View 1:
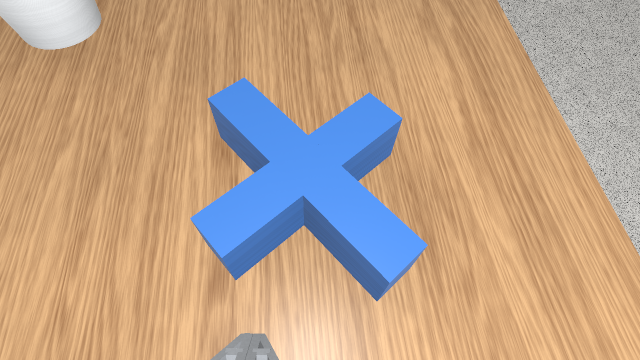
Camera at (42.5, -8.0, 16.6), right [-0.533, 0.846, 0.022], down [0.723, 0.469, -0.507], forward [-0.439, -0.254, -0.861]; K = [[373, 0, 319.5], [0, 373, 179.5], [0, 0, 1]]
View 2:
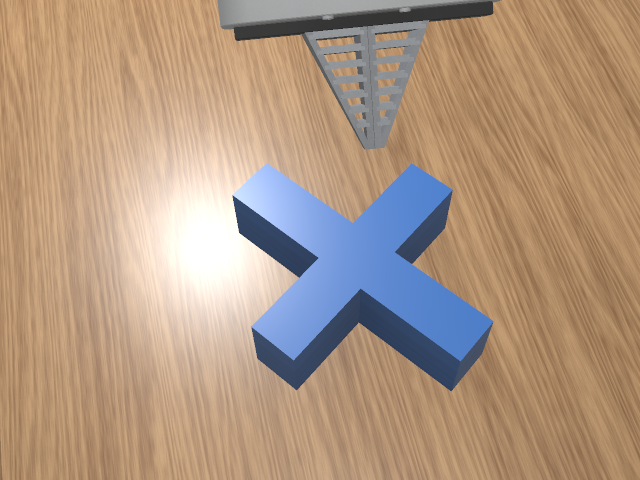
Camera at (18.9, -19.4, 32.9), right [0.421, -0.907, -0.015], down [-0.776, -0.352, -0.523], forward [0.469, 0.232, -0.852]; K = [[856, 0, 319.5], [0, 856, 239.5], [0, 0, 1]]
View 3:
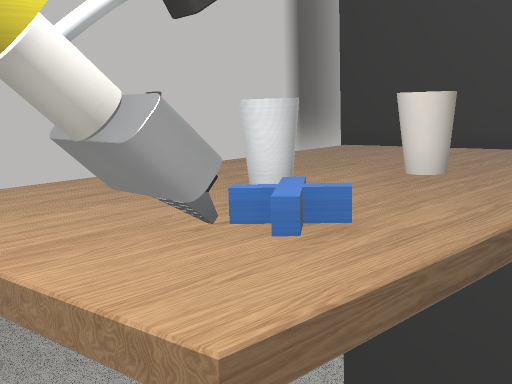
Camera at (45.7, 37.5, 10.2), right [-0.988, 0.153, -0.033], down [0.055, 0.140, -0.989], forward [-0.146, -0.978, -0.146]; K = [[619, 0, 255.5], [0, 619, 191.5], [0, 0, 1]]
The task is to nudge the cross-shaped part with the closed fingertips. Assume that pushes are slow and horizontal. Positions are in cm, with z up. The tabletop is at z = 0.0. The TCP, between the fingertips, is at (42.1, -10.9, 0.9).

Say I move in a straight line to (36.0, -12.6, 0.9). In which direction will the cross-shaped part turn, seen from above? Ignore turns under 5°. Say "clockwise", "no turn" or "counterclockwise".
no turn
